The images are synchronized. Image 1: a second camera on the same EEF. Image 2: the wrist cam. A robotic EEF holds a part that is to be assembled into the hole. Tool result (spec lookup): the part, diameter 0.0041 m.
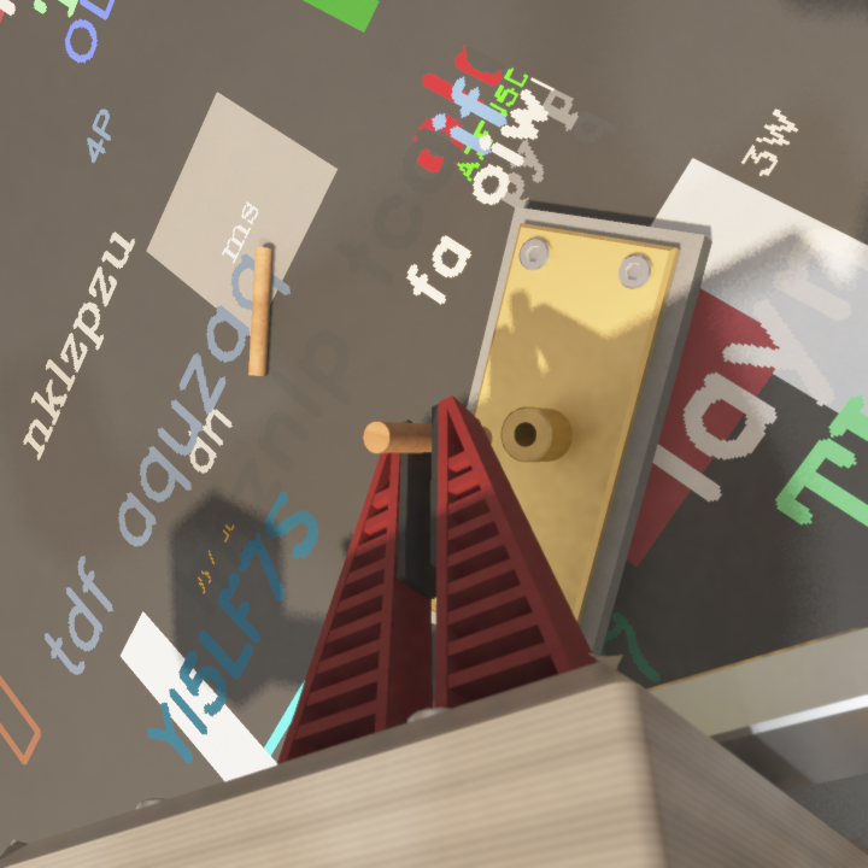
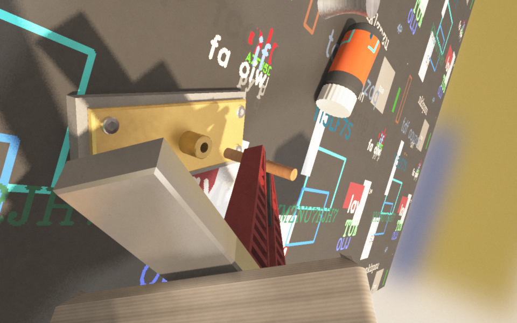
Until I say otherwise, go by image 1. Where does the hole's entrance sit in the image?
(525, 434)

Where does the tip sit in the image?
(481, 438)

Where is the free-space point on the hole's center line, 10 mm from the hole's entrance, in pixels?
(500, 433)

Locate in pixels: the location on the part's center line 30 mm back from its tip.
(376, 437)

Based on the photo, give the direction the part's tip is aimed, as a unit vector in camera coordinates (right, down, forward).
[0.50, 0.01, 0.86]

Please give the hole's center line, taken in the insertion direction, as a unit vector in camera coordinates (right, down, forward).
[0.50, 0.01, 0.86]

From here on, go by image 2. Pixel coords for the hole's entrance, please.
(204, 147)

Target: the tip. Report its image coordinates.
(227, 152)

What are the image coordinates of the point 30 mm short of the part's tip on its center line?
(293, 174)

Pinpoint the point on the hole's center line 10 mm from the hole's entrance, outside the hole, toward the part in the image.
(222, 153)

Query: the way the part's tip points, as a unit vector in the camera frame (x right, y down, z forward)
[-0.79, -0.25, 0.56]

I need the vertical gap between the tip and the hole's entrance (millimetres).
14 mm

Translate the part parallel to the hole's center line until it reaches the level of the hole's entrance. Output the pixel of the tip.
(202, 144)

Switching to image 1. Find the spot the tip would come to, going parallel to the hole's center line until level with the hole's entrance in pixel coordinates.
(516, 439)

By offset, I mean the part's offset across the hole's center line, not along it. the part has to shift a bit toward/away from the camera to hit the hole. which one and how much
toward, 2 mm

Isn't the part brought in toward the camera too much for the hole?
No

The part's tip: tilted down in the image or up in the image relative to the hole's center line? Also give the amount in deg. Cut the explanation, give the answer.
0°

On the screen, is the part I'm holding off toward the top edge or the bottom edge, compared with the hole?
bottom

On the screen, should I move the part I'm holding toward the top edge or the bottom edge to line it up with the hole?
top

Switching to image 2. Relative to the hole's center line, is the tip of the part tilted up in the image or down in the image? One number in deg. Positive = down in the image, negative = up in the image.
0
